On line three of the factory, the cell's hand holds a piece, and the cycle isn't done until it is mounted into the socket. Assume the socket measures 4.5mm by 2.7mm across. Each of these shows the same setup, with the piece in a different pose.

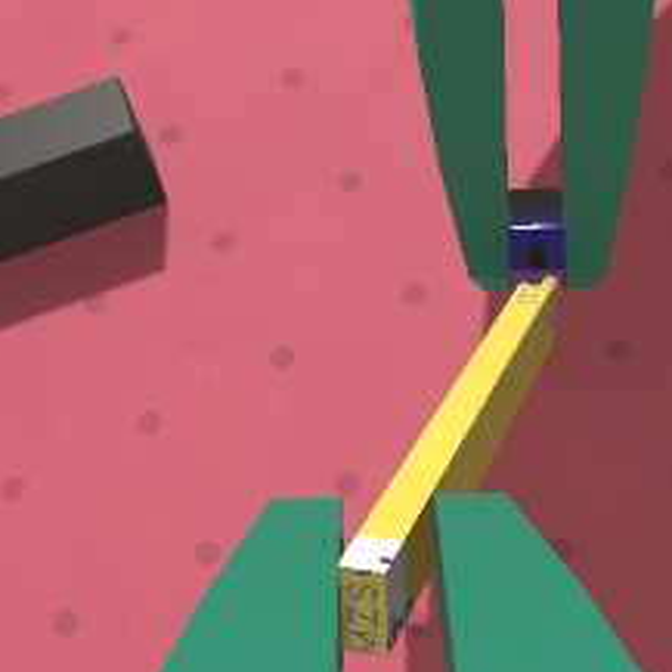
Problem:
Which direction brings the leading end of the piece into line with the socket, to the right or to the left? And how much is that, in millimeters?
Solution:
1.5 mm left
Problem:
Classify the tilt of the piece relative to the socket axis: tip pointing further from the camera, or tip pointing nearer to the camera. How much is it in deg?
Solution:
1 degree nearer

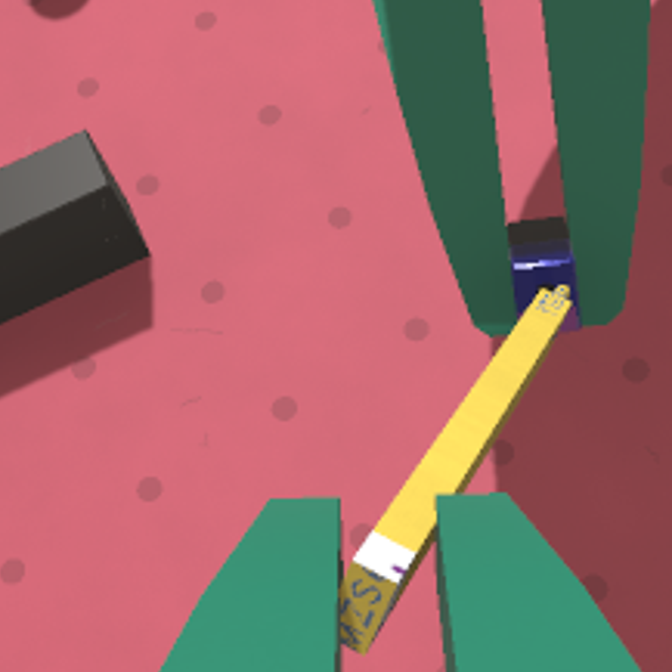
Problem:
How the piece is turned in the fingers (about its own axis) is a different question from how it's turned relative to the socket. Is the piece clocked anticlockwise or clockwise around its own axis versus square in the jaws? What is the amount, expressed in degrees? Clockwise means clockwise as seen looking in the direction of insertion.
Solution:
22 degrees clockwise
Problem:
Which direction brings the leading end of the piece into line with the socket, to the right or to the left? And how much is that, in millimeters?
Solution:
1.8 mm left

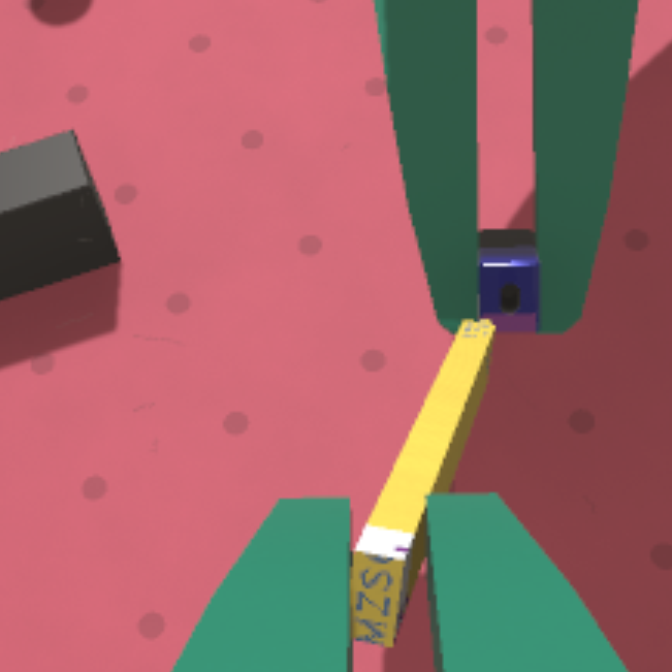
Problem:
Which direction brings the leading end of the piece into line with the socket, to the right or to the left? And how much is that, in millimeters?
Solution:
3.8 mm right

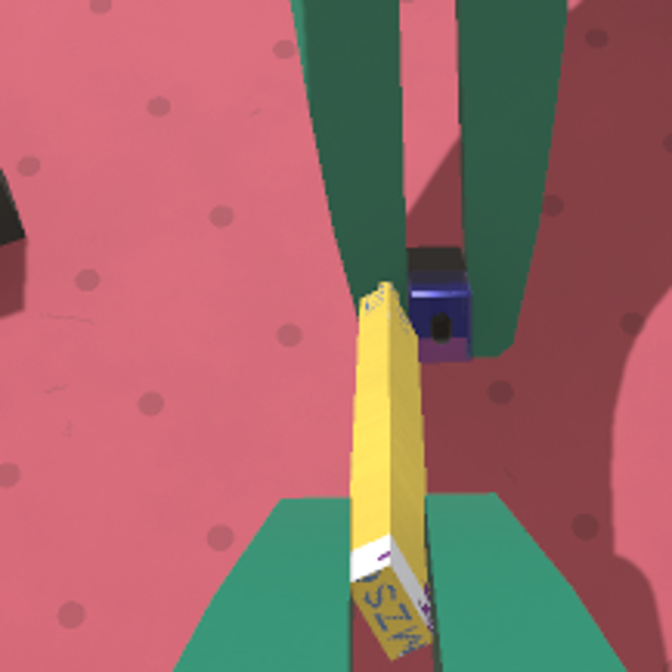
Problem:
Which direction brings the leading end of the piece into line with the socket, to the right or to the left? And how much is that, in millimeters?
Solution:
6.7 mm right
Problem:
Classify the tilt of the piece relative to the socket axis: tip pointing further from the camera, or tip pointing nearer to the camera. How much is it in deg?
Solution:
1 degree nearer

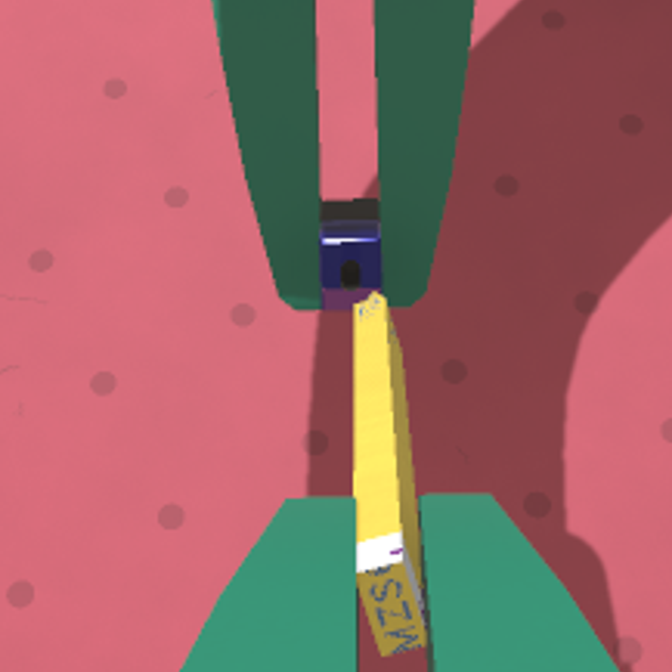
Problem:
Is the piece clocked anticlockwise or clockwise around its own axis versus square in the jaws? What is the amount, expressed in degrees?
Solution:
15 degrees anticlockwise
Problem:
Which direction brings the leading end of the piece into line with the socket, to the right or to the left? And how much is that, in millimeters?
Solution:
3.5 mm left
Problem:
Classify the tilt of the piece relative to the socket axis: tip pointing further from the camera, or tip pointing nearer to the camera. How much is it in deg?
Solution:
0 degrees

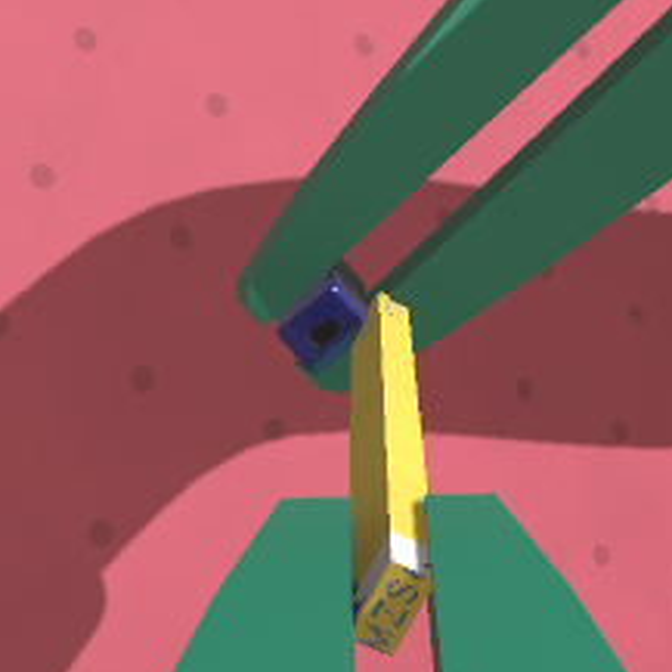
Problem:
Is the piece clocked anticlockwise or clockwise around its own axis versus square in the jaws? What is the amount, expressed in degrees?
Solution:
28 degrees clockwise
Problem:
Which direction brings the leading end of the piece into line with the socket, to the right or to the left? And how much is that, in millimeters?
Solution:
7.8 mm left
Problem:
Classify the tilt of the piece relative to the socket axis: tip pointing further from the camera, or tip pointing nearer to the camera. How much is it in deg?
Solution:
1 degree nearer

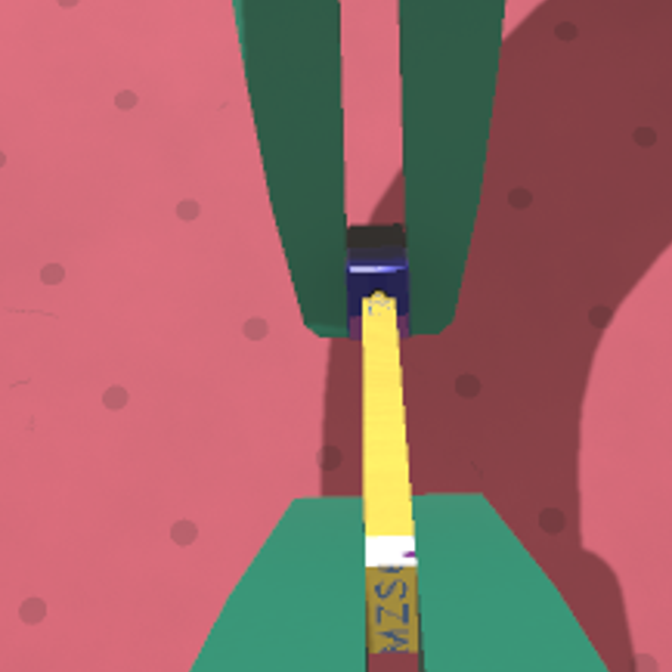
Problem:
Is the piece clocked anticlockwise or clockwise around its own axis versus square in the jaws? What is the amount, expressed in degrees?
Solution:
0 degrees
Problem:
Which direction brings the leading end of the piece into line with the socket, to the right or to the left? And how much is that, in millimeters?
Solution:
0.0 mm
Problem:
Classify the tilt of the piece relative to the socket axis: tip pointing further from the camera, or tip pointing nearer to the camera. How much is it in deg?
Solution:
0 degrees

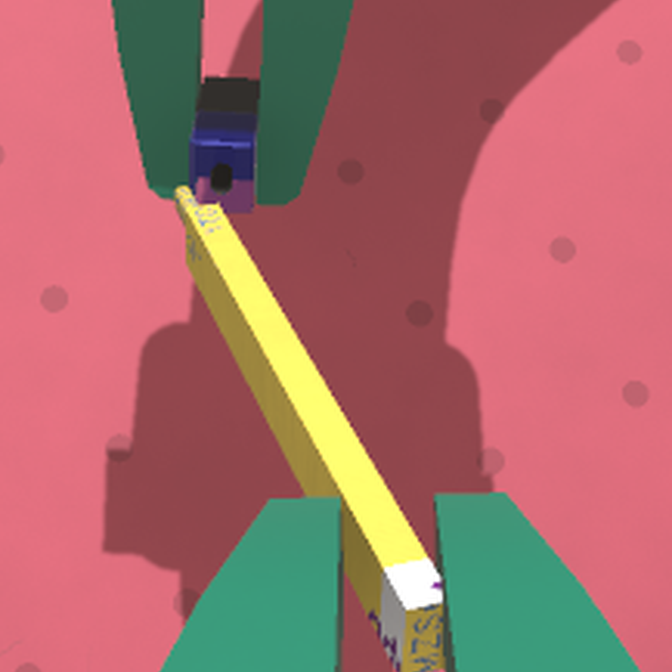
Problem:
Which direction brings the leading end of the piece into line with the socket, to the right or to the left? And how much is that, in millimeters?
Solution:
4.5 mm right
